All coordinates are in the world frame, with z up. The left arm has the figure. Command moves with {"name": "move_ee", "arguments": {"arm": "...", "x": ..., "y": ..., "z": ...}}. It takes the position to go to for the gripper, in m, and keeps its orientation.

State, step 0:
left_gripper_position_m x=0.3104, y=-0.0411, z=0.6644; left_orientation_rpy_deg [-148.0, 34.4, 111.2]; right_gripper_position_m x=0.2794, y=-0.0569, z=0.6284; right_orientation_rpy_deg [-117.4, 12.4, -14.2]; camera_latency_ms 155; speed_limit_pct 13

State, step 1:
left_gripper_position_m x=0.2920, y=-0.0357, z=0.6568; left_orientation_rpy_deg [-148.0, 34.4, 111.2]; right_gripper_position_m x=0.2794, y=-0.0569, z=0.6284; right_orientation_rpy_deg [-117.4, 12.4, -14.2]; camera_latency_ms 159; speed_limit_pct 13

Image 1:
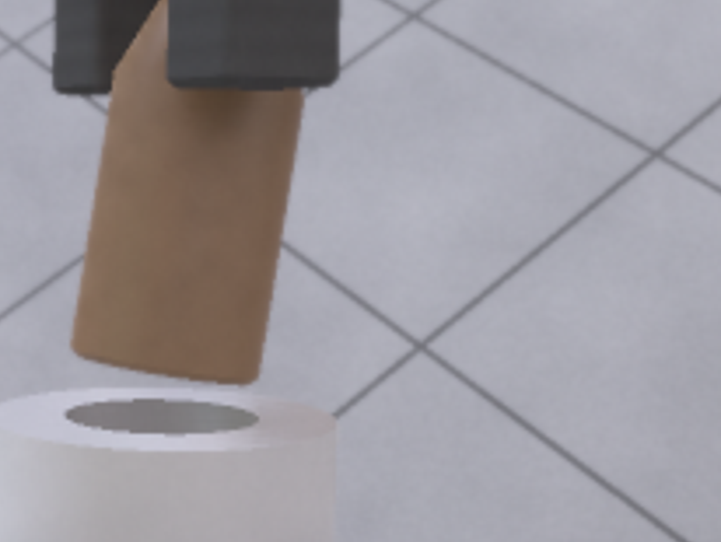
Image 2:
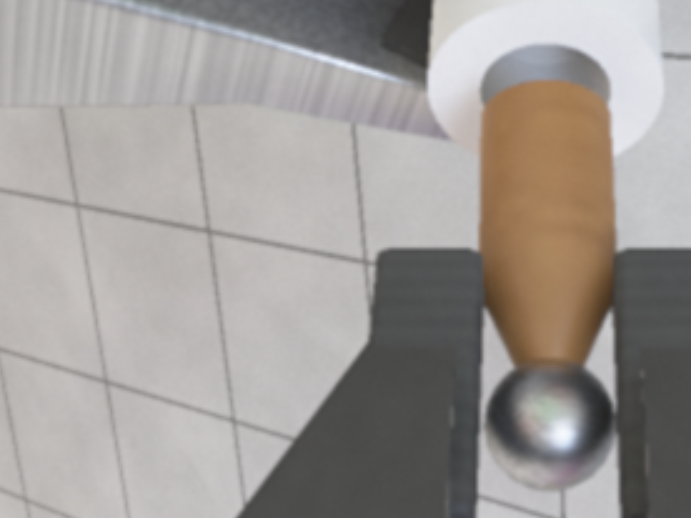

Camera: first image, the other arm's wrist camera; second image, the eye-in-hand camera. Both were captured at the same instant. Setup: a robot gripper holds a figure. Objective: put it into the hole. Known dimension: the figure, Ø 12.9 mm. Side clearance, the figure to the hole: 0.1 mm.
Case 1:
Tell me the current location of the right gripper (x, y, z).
x=0.2794, y=-0.0569, z=0.6284

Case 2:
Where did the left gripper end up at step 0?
x=0.3104, y=-0.0411, z=0.6644

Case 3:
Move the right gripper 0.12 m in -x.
{"name": "move_ee", "arguments": {"arm": "right", "x": 0.1594, "y": -0.0569, "z": 0.6284}}
